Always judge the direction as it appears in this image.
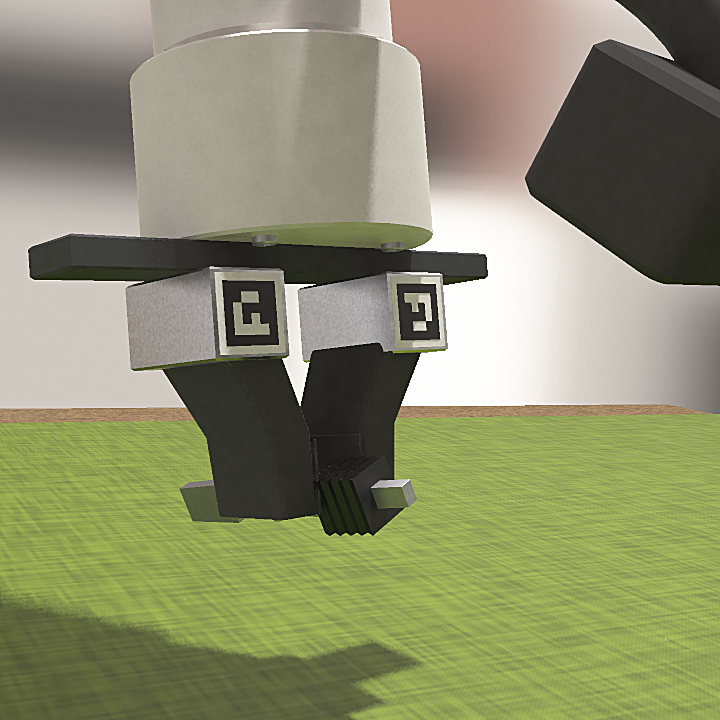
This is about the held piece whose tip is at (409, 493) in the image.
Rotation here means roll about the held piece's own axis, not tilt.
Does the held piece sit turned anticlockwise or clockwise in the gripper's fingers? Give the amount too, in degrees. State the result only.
Anticlockwise, 21 deg
